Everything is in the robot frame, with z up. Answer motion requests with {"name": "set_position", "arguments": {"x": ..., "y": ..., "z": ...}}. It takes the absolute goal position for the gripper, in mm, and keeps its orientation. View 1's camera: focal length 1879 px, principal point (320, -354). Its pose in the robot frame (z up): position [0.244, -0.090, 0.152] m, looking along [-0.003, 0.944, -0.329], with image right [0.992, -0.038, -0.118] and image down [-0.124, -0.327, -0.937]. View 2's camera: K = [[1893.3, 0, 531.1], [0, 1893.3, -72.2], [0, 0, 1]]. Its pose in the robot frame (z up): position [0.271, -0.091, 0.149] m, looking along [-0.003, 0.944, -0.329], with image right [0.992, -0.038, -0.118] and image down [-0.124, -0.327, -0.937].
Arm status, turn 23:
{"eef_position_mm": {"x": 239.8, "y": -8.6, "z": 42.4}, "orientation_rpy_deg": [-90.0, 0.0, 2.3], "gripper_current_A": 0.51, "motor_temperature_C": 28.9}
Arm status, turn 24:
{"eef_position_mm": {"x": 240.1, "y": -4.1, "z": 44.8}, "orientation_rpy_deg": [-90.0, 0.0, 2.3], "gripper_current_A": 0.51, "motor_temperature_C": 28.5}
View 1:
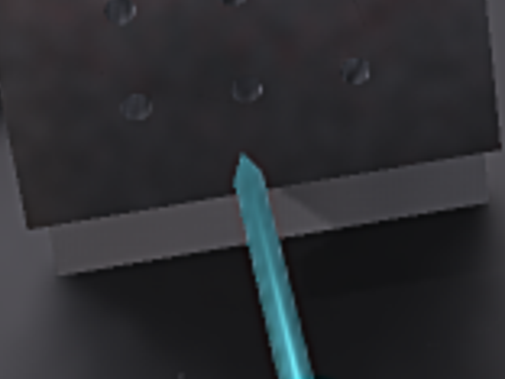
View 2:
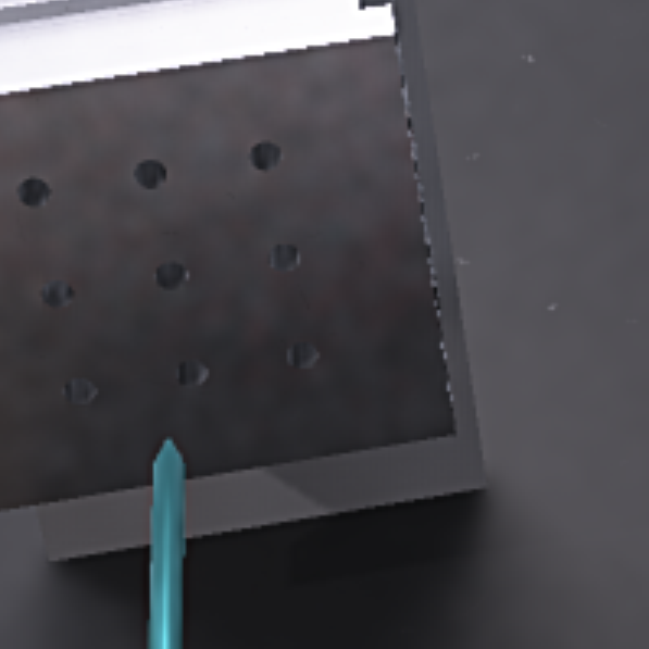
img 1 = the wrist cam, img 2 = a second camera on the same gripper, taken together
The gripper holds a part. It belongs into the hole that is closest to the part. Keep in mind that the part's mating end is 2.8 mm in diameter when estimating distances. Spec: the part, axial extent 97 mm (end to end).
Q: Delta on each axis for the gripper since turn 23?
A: {"x": 0.3, "y": 4.5, "z": 2.4}

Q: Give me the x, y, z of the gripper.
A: {"x": 240.1, "y": -4.1, "z": 44.8}
